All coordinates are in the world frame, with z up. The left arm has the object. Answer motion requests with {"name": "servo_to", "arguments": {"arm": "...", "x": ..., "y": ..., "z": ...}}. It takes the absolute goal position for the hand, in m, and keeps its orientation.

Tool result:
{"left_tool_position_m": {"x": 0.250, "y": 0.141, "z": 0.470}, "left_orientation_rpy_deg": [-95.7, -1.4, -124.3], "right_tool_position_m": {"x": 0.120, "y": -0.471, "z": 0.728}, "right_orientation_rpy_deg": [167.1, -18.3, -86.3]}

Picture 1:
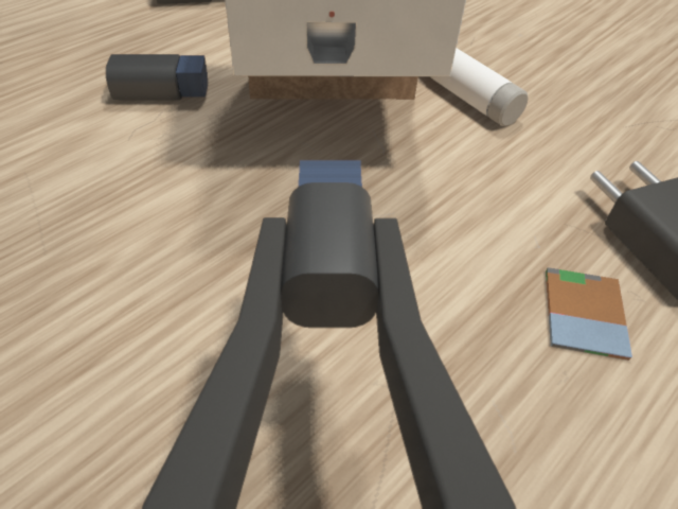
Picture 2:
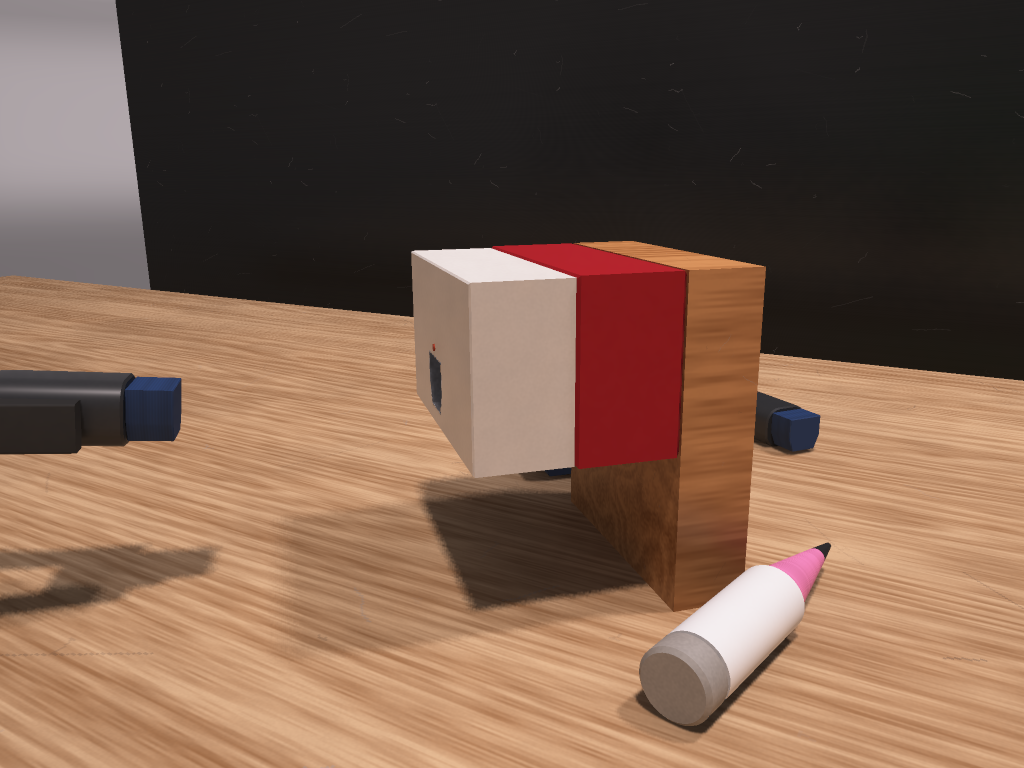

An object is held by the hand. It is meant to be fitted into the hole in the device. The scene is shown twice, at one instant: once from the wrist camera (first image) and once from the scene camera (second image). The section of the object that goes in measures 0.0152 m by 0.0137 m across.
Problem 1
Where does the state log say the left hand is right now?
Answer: {"x": 0.250, "y": 0.141, "z": 0.470}
